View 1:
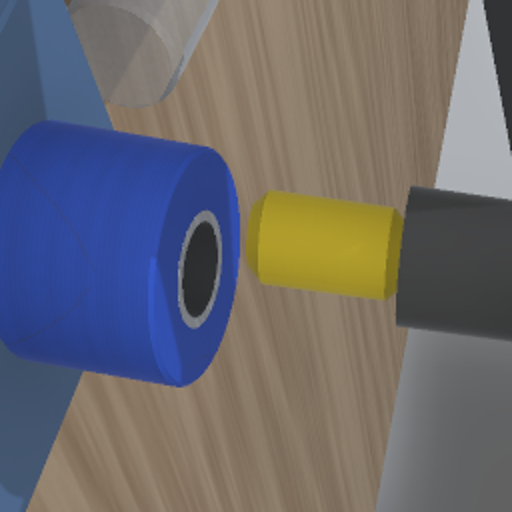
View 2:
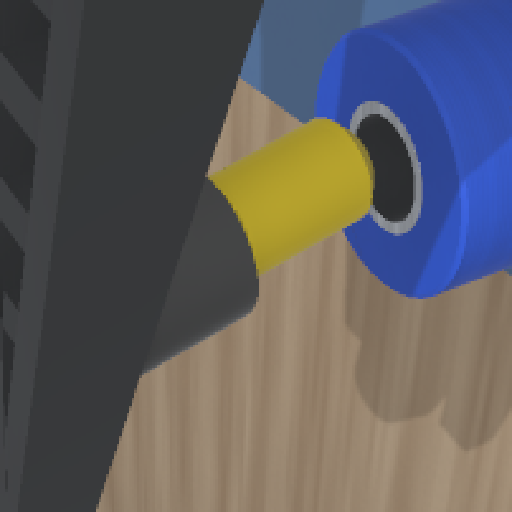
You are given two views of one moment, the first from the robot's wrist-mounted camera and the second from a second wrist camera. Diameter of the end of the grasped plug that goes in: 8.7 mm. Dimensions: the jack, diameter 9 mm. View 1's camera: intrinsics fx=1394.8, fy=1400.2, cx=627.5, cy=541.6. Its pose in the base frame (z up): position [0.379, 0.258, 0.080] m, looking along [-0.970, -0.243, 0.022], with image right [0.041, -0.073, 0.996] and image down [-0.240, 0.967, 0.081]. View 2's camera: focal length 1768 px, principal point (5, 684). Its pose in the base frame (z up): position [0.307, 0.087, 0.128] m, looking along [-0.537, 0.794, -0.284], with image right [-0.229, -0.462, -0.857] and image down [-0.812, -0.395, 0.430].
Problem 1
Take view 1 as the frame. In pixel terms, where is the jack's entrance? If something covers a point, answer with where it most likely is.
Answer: (200, 269)
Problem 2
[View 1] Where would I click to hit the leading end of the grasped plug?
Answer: (252, 235)
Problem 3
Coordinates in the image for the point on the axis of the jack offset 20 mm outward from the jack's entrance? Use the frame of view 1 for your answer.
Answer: (408, 306)
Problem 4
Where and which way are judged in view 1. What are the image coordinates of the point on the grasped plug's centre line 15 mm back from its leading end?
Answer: (415, 258)
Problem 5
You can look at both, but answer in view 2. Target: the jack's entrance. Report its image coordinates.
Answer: (384, 168)
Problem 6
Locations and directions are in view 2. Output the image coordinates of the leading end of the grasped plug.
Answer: (349, 162)
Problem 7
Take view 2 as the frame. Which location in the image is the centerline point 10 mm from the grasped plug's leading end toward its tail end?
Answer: (248, 218)
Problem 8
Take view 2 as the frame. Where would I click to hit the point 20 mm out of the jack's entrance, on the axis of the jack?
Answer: (169, 245)
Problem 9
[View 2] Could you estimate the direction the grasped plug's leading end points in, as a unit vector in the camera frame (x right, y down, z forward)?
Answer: [0.84, -0.50, 0.22]
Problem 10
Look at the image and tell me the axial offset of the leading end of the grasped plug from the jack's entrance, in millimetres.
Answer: 4.9
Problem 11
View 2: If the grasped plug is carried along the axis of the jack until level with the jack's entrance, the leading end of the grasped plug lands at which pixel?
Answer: (402, 143)
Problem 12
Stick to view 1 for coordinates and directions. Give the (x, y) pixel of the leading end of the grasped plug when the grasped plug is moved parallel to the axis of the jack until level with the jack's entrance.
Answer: (200, 226)
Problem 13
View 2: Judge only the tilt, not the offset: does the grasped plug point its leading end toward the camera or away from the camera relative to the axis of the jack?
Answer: Away
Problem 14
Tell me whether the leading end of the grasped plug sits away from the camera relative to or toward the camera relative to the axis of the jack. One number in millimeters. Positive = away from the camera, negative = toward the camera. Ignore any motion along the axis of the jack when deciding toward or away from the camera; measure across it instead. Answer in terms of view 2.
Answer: -3.9
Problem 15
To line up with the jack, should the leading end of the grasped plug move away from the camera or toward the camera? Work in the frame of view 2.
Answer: Away
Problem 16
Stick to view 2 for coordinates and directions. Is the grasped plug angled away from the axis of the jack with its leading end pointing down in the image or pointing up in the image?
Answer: Up
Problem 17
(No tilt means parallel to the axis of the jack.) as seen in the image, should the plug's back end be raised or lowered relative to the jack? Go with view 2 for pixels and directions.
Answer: it should be raised.
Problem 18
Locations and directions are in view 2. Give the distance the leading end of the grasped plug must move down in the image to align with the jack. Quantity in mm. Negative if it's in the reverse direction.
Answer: +1.4
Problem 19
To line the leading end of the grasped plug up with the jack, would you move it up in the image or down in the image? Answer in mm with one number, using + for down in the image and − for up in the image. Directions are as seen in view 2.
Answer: +1.4
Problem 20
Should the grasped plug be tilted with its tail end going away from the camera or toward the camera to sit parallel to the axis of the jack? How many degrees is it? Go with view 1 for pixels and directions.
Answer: 8.5° toward
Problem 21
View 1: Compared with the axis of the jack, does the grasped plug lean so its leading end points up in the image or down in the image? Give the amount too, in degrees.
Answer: 2.0° down
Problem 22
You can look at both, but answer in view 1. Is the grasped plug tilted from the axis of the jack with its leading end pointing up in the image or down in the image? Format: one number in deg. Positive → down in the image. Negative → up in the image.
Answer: +2.0
